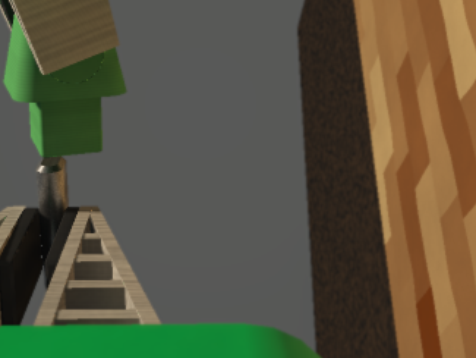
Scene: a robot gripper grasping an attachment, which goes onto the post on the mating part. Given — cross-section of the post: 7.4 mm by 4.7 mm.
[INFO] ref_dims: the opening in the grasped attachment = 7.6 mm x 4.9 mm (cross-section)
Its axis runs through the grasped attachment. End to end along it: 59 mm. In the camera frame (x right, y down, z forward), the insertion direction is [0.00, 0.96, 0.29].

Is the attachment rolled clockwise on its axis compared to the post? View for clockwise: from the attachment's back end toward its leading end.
no
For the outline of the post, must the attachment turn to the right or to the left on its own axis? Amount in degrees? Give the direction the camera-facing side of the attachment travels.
19° left
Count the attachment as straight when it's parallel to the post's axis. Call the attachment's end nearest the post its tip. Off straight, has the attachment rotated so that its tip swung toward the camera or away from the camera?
Toward the camera
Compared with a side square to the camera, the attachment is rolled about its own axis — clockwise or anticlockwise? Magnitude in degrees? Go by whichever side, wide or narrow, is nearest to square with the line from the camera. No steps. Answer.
10° anticlockwise
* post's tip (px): [51, 160]
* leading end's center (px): [66, 144]
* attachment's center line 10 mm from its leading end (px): [63, 87]
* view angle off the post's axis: 69°
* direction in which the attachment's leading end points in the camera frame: [0.00, 0.97, 0.24]
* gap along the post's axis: 3 mm
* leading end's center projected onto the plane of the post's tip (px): [66, 159]
